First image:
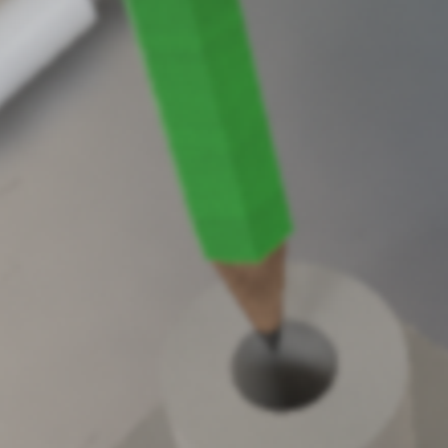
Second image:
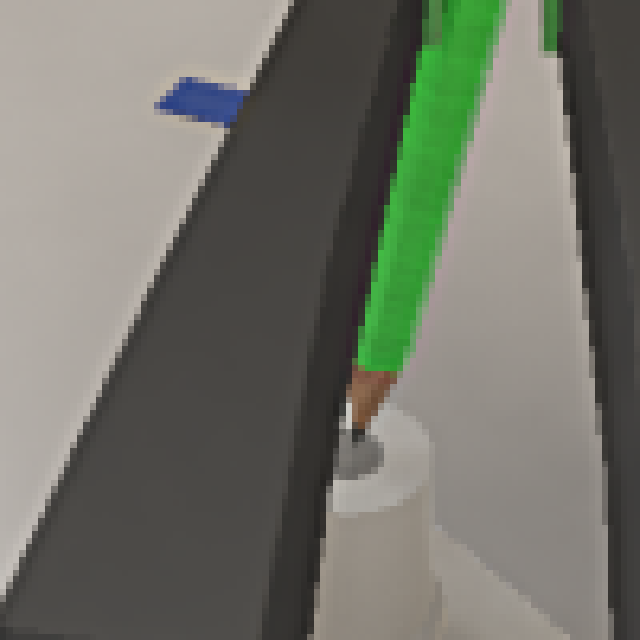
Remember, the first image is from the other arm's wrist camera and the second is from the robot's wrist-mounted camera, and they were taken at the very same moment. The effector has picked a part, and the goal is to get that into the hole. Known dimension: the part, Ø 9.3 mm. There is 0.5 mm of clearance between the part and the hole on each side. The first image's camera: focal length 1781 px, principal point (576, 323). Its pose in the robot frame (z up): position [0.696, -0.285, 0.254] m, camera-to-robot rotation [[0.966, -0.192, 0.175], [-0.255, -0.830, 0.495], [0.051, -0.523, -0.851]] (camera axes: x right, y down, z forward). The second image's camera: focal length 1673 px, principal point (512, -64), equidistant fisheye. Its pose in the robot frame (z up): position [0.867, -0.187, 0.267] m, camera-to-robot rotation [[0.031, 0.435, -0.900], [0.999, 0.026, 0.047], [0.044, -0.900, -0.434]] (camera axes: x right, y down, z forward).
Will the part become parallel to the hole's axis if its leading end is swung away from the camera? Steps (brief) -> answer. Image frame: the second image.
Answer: If it were straight, the part would be seen about 47° from end-on
It's seen about 50° from end-on
Its rear end leans 50 - 47 = 3° away from the camera, so its leading end points toward the camera
=> Yes
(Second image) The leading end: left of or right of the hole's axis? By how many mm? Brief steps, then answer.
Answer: Leading end at (355, 442), hole at (347, 453)
Gap along the axis ≈ 1.6 mm
Pushed straight in, it lands at (355, 450)
Its miss has a component of 7.9 px right
Scale that way ≈ 7.29 px/mm
Offset = 7.9 / 7.29 = 1.1 mm
=> Right, 1.1 mm
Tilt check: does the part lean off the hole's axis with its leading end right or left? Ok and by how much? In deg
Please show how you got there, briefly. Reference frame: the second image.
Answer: Leading end at (355, 442)
50 mm back along its center line: (435, 135)
If it were straight, that would be at (352, 137)
The difference has a component of 83.5 px right
At about 8.27 px/mm, that's 83.5 / 8.27 = 10.1 mm
Its rear end leans asin(10.1 / 50) = 12° that way, so its leading end points left
=> Left, 12 degrees
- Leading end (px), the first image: (274, 349)
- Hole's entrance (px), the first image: (284, 365)
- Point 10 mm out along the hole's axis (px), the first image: (274, 310)
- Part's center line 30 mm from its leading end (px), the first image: (210, 109)
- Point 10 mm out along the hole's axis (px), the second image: (346, 400)
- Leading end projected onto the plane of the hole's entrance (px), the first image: (276, 357)
